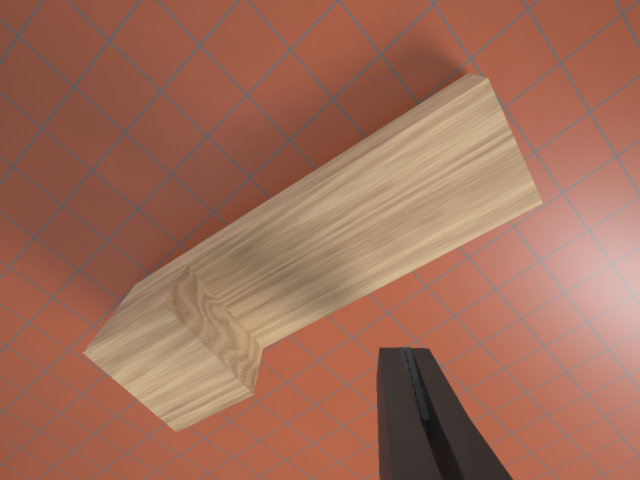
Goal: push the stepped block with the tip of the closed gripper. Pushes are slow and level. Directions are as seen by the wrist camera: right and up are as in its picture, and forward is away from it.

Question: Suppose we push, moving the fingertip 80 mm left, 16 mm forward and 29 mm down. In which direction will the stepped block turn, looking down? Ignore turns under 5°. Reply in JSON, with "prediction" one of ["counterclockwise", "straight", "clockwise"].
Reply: {"prediction": "straight"}

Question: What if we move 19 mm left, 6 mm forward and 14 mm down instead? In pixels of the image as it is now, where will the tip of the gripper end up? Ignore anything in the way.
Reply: (340, 400)

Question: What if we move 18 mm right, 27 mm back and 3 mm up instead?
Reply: (496, 381)

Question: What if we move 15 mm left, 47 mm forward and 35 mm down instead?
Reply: (345, 409)
